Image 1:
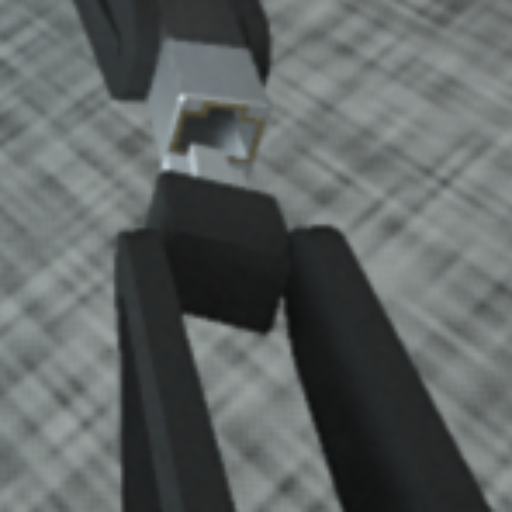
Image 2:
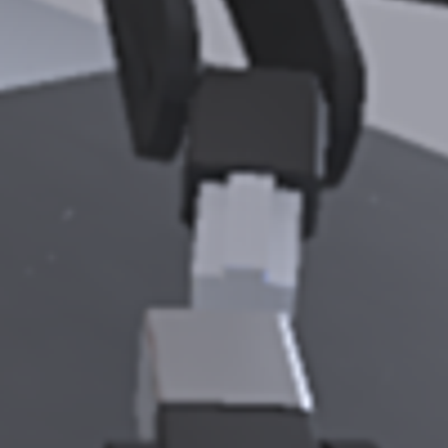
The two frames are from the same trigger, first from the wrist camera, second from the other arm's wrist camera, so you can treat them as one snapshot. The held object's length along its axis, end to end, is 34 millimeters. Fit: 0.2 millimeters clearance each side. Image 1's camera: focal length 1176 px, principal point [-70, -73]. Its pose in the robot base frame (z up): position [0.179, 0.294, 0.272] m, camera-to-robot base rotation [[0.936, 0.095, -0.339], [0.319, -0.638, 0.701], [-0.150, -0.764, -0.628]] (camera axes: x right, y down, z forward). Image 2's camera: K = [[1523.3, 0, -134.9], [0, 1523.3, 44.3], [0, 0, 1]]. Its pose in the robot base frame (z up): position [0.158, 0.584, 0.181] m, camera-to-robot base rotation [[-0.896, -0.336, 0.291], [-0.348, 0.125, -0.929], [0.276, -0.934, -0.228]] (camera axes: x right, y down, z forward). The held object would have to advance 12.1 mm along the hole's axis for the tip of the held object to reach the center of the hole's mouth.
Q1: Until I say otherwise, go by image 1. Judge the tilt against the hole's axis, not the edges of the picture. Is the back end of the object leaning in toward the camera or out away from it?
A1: toward

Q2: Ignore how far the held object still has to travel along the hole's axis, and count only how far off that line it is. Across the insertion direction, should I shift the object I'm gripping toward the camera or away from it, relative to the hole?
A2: I should shift it away from the camera.

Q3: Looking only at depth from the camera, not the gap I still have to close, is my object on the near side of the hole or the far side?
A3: It's on the near side.

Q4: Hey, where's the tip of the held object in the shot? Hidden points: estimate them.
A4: [199, 180]

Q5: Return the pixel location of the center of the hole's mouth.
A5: [216, 136]

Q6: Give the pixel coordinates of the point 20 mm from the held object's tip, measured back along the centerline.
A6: [211, 235]

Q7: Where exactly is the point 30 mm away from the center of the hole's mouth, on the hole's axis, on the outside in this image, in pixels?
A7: [259, 270]

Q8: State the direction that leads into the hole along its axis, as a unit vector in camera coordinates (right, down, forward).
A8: [0.02, -0.46, 0.89]

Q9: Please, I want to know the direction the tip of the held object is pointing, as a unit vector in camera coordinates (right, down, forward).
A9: [0.14, -0.16, 0.98]

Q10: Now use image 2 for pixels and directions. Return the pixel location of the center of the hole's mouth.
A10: [208, 363]

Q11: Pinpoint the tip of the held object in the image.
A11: [242, 299]

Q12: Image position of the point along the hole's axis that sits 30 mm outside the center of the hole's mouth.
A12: [180, 219]

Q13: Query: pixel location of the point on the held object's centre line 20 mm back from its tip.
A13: [251, 175]

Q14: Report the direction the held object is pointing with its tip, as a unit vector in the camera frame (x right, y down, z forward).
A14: [-0.23, 0.66, -0.72]

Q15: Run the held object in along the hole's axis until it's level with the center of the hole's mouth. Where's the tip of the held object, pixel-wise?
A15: [257, 363]

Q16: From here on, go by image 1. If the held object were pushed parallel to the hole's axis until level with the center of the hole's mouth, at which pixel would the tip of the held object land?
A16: [184, 131]

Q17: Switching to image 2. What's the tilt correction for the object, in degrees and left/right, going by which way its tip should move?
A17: 13° right

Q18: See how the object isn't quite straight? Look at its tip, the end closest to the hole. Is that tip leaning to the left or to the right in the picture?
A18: Left

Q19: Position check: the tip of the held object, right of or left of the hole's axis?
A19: Right
